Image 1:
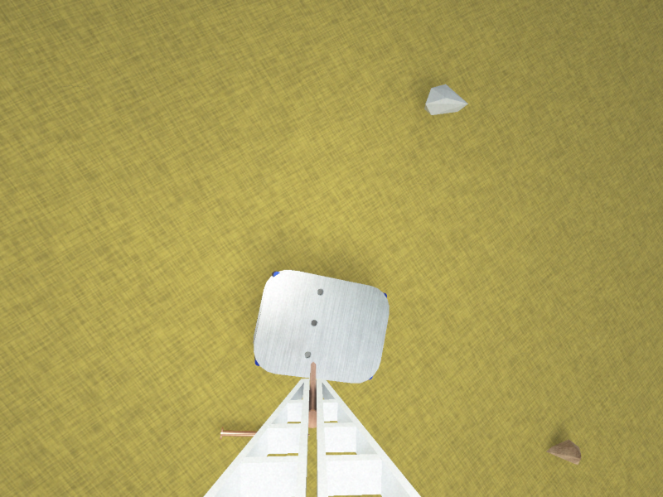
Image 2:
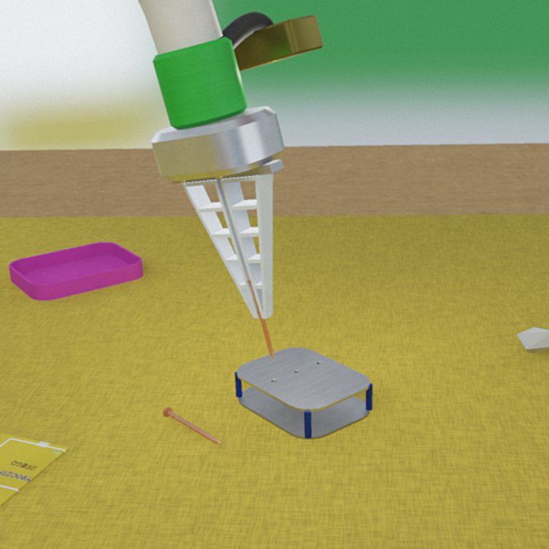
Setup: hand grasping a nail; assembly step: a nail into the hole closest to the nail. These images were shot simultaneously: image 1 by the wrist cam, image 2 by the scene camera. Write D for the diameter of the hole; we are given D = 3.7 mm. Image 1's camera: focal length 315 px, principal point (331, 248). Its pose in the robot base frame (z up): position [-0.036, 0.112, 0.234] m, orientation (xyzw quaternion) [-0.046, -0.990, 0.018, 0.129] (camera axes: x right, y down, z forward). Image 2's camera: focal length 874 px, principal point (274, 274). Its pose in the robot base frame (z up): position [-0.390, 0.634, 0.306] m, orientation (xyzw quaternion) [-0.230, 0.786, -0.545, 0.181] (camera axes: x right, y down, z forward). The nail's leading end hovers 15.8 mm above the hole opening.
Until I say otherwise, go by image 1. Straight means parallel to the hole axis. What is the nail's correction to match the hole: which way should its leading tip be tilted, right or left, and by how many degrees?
Left, 12 degrees

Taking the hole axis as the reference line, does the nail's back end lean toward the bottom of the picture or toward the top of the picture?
Down

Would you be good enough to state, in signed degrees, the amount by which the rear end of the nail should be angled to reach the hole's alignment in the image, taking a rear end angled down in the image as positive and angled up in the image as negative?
-5°
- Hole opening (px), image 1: (307, 355)
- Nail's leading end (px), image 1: (313, 362)
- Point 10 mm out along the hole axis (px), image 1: (310, 359)
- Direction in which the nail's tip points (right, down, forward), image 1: [-0.05, -0.04, 1.00]
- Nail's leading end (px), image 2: (273, 360)
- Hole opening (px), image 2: (273, 380)
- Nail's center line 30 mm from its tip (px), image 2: (263, 321)
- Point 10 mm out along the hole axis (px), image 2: (273, 367)
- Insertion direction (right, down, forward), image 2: [0.03, 0.94, 0.34]
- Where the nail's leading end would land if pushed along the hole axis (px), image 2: (274, 380)
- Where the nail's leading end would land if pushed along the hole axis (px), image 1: (308, 354)
